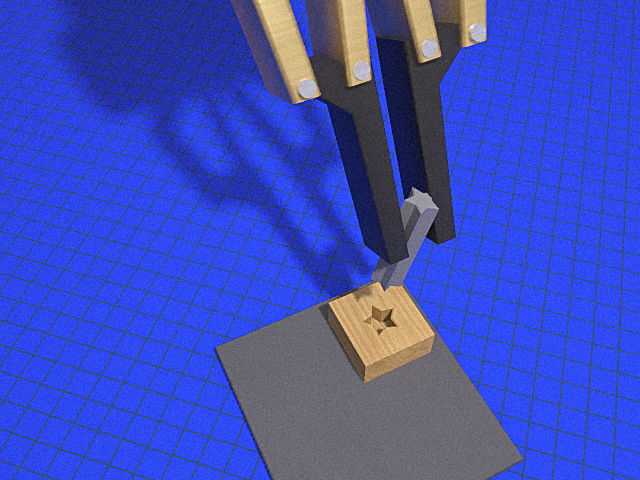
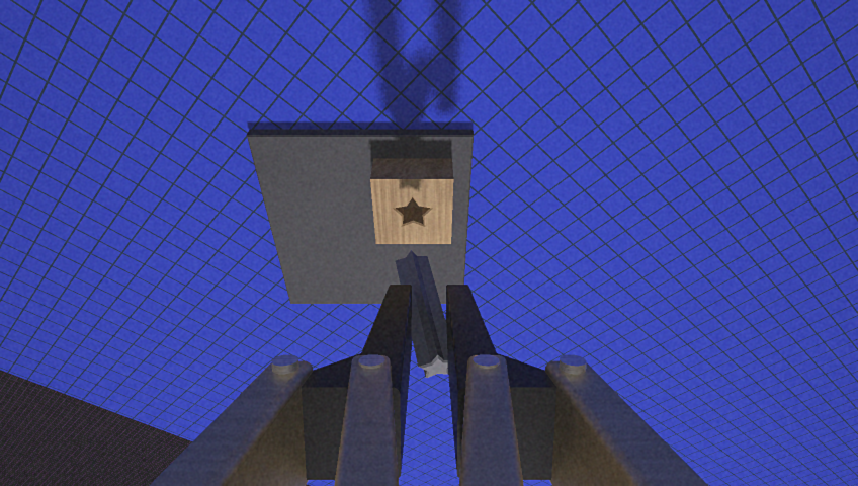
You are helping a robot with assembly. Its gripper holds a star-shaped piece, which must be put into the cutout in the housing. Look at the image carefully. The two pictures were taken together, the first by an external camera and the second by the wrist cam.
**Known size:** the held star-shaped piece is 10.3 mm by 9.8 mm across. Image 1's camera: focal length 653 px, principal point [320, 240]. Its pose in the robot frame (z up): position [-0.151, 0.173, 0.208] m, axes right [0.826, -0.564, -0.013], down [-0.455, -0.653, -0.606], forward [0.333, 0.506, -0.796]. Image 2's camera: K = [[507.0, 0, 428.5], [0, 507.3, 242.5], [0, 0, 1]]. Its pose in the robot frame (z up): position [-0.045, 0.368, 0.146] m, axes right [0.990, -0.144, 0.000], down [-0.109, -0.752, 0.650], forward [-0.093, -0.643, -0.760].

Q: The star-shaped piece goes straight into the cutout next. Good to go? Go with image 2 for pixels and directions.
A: No. Swing the star-shaped piece's rear end 11.7 deg to the left and 2.7 deg nearer to the camera, pivoting on its tip. Then push it straight in.
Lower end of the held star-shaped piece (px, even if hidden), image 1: [385, 279]
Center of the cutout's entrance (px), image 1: [380, 318]
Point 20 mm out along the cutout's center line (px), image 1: [384, 288]
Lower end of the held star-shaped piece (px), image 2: [411, 261]
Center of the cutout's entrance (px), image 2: [412, 213]
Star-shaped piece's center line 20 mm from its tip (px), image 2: [423, 309]
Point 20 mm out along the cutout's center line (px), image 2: [411, 250]
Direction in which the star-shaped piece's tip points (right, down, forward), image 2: [-0.20, -0.68, 0.71]
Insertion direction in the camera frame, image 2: [0.00, -0.65, 0.76]
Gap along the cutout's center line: 25.1 mm
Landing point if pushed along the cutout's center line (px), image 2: [413, 213]
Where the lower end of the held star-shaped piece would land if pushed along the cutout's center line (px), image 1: [380, 318]

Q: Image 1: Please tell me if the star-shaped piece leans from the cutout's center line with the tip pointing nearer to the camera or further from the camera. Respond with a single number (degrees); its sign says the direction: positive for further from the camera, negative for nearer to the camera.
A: -4.0

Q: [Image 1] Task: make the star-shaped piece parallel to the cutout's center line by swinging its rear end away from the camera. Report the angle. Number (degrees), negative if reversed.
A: -4.0
